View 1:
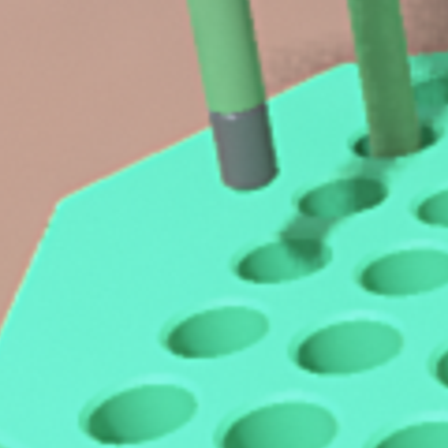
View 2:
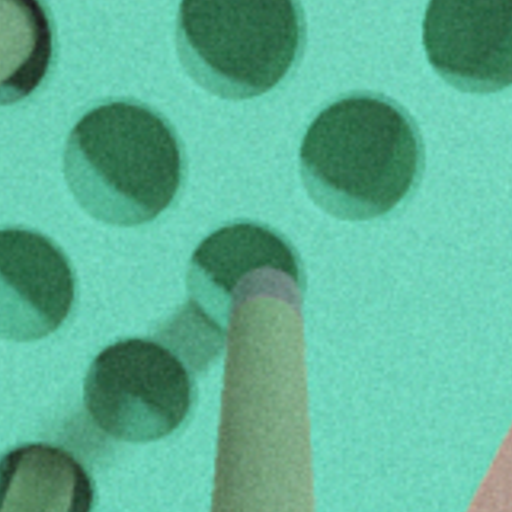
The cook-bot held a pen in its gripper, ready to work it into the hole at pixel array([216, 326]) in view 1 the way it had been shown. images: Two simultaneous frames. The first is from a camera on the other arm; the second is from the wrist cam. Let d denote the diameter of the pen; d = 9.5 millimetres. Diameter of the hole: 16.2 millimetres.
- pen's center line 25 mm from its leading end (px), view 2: [265, 364]
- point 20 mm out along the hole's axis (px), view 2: [369, 195]
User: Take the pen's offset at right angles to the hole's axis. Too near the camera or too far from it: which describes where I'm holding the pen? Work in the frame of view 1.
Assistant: Too far from it.
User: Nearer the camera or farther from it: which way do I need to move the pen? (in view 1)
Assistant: Nearer the camera.
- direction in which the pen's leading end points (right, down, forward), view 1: [0.15, 0.90, 0.41]
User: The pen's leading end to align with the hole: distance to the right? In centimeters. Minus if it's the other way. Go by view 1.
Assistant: -1.00
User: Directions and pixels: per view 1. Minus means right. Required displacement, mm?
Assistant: 10.0 mm
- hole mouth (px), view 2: [358, 162]
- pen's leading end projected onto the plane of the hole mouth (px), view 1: [268, 266]
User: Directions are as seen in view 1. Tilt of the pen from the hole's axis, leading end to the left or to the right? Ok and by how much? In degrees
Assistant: 0.8° left
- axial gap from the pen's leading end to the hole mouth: 1.55 cm
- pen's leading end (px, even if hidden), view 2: [266, 301]
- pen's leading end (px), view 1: [251, 181]
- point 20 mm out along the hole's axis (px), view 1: [192, 212]
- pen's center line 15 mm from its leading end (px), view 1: [235, 95]
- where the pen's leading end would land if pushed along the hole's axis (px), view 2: [265, 270]
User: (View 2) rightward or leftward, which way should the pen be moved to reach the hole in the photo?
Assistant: rightward
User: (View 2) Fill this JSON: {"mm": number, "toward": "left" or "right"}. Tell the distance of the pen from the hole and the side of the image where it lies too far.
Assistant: {"mm": 12.5, "toward": "left"}
